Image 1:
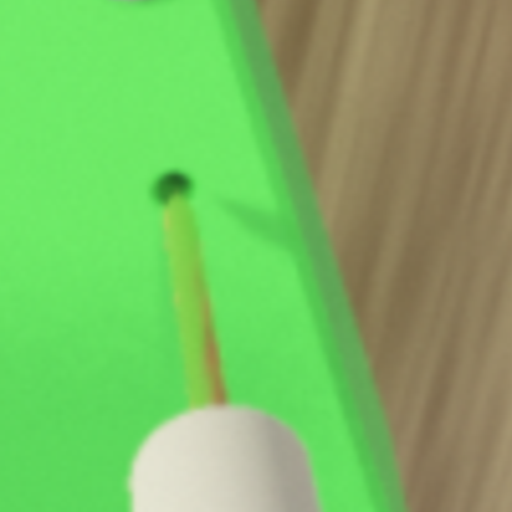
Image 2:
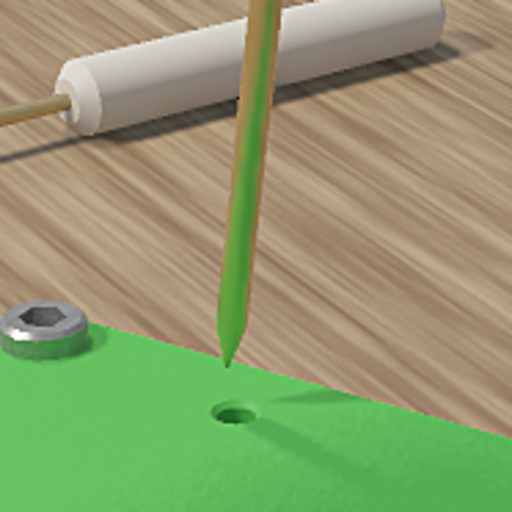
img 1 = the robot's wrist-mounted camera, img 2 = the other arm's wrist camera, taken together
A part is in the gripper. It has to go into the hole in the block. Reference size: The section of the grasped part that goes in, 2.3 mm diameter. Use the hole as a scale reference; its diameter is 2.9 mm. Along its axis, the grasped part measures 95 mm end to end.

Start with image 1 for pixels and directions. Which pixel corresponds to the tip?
(176, 194)

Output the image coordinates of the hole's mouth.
(175, 192)

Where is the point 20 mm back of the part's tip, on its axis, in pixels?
(198, 333)

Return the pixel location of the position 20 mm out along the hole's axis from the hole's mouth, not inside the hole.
(178, 305)

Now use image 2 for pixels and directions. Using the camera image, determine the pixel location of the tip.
(226, 367)

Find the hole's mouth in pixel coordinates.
(236, 411)

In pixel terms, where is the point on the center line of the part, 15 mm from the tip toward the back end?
(247, 176)

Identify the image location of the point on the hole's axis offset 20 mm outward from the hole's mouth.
(235, 153)

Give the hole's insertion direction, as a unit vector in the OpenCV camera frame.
[-0.04, 0.94, 0.34]

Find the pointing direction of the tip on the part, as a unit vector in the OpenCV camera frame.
[-0.13, 0.92, 0.36]

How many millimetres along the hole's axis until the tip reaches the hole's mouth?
3.1 mm

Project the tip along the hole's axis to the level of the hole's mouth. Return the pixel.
(226, 406)

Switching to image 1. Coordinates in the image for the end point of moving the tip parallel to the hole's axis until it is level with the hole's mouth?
(175, 178)

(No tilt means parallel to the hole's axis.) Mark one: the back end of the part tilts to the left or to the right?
right

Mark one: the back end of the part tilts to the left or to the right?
right

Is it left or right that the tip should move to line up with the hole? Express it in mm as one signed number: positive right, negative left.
-0.1

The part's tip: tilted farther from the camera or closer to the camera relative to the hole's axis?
Closer

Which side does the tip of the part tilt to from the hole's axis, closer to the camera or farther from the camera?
Closer

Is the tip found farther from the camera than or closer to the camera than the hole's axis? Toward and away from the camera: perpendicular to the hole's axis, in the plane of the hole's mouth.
Closer

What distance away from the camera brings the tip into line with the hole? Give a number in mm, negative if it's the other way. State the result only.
1.1
